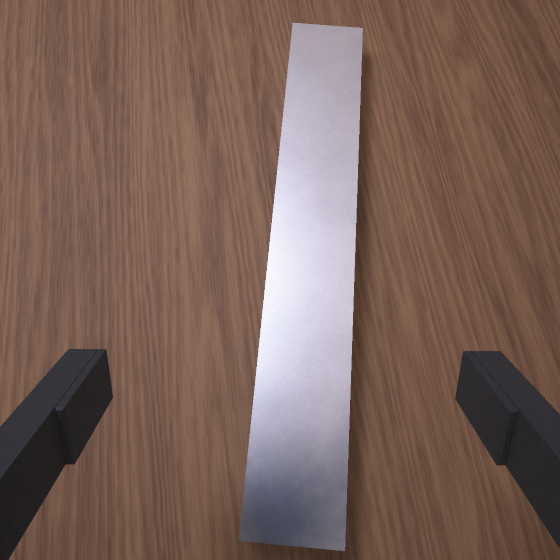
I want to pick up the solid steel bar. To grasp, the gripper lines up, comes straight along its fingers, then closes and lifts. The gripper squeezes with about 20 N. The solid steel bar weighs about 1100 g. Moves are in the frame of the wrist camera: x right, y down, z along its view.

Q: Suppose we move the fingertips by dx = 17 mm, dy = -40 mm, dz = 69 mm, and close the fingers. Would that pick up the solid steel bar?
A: No.

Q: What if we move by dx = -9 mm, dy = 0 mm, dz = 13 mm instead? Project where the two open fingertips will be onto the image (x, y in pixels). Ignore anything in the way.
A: (96, 363) and (410, 365)

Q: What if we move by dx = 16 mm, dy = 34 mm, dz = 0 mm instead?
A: (171, 504) and (518, 505)

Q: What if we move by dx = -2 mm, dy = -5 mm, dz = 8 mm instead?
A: (112, 349) and (438, 351)

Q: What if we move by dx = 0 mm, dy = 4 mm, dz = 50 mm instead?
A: (160, 356) and (405, 357)
